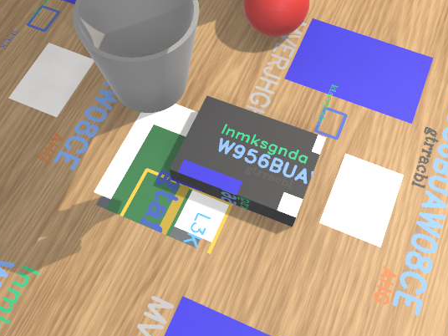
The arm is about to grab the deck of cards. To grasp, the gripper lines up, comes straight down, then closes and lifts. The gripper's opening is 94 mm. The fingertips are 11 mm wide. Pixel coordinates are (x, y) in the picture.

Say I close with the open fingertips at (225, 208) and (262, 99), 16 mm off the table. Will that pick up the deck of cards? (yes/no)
yes
